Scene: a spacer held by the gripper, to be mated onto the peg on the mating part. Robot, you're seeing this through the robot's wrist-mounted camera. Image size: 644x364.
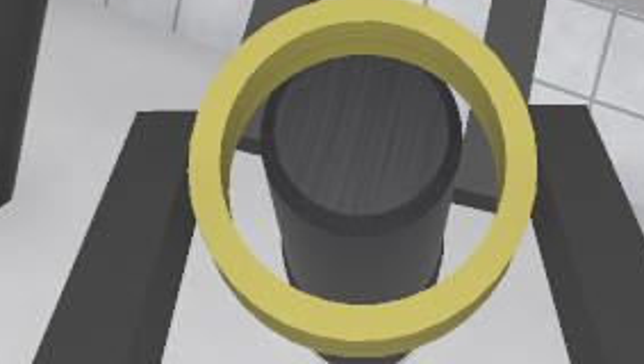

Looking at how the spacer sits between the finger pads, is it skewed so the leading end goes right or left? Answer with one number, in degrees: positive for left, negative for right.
0
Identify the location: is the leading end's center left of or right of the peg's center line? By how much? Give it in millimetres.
0 mm
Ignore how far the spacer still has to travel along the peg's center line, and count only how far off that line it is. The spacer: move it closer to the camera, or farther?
Farther
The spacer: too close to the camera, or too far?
Too close
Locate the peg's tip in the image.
(361, 126)
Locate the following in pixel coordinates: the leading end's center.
(363, 179)
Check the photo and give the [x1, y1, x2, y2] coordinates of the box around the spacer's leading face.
[200, 30, 526, 356]
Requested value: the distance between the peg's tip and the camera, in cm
14.1 cm
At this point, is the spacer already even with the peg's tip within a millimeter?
Yes
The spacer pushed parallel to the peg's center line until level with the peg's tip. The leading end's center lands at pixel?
(363, 180)
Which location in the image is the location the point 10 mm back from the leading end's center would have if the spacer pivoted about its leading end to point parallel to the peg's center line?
(363, 152)
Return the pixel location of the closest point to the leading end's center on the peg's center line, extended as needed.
(361, 126)
